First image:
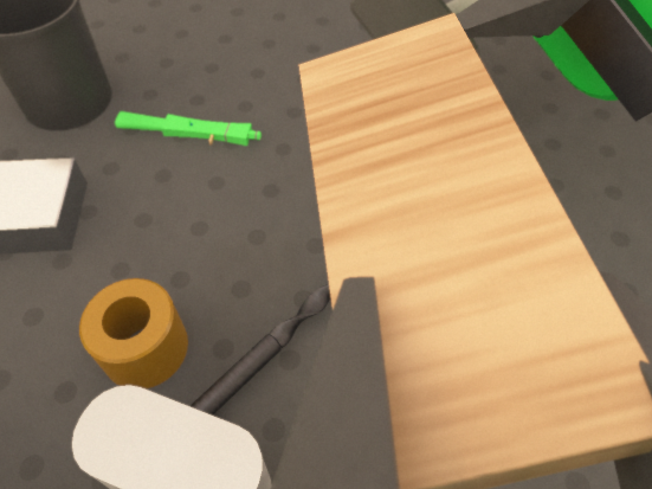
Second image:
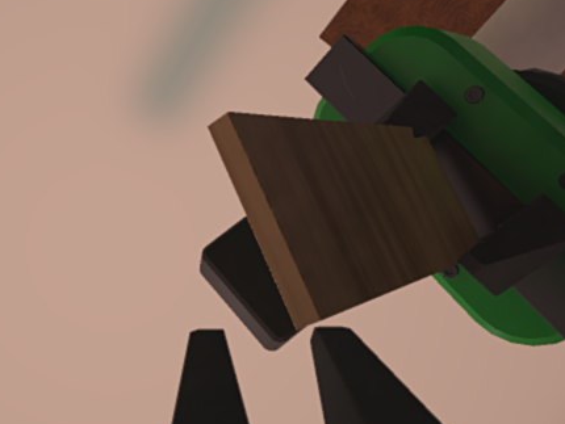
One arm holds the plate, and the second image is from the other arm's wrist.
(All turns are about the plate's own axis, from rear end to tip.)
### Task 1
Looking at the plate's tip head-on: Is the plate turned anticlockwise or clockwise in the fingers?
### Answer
Clockwise

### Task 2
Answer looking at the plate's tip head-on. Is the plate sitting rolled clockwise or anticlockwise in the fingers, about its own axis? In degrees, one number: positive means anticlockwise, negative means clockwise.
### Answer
-16

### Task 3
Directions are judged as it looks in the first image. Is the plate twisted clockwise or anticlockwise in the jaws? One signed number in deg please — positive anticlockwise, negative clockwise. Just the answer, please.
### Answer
16
